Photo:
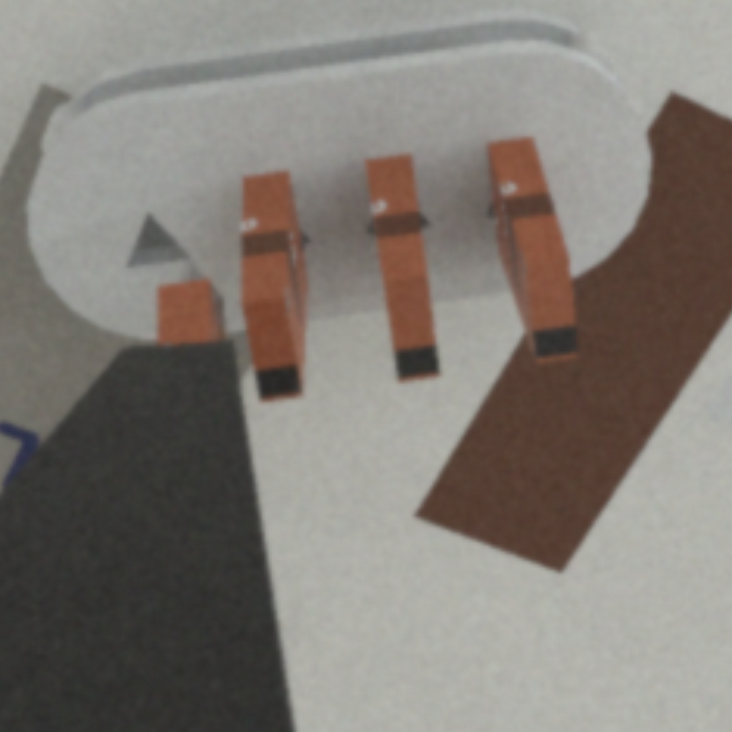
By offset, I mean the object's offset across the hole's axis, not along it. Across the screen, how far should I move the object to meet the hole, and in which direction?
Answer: 5.1 mm to the left

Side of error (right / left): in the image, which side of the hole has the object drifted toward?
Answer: Right

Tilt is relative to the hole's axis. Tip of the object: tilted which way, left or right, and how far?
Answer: 4° to the left

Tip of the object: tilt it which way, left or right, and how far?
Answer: 4° to the right
